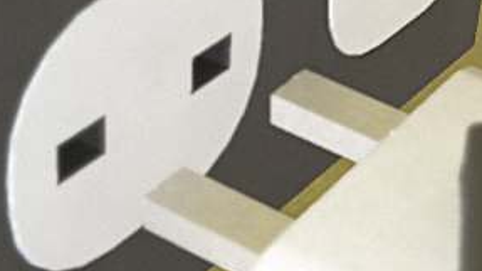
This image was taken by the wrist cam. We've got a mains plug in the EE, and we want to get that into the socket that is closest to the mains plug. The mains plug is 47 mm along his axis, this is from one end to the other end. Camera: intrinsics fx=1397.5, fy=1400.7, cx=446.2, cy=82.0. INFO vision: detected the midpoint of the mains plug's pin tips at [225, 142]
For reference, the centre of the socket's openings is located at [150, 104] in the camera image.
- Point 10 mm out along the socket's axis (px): [222, 138]
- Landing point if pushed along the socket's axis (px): [153, 107]
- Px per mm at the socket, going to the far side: 4.8

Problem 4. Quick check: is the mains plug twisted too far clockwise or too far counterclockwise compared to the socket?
counterclockwise
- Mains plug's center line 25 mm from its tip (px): [421, 234]
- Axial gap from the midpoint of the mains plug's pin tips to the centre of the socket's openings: 10.1 mm
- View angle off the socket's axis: 58°
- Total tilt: 0°
